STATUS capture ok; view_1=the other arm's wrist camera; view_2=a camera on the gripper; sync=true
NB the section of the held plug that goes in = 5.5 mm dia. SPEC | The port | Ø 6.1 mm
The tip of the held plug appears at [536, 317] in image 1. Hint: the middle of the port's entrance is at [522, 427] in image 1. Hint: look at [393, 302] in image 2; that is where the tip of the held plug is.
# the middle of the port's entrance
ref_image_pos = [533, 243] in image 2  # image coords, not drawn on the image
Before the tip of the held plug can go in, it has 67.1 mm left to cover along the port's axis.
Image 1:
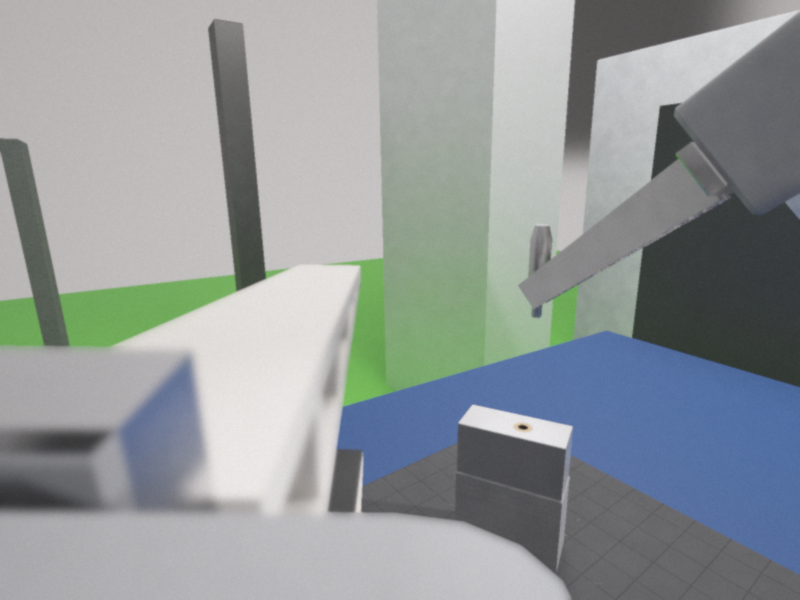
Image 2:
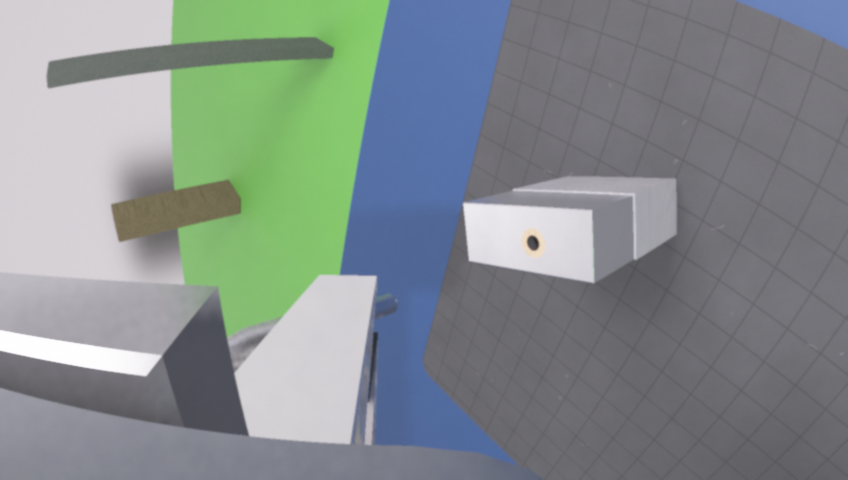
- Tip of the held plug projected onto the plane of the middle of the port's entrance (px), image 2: [541, 245]

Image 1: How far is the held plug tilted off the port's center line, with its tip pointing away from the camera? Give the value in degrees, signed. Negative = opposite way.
-1
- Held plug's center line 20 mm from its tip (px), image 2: [330, 324]
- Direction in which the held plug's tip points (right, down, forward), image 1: [0.00, 0.97, 0.24]
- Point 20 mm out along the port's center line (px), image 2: [497, 256]

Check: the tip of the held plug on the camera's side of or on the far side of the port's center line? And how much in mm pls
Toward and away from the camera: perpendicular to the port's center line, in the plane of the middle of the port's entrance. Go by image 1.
1.2 mm to the camera's side
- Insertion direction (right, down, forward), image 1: [0.01, 0.97, 0.26]
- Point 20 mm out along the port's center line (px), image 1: [524, 395]

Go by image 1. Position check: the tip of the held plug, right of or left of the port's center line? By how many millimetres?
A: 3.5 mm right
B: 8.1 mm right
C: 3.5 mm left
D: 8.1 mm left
A

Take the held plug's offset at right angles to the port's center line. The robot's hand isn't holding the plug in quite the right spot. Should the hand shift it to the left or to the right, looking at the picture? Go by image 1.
It should shift it to the left.
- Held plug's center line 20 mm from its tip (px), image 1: [538, 280]
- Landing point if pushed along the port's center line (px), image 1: [529, 429]
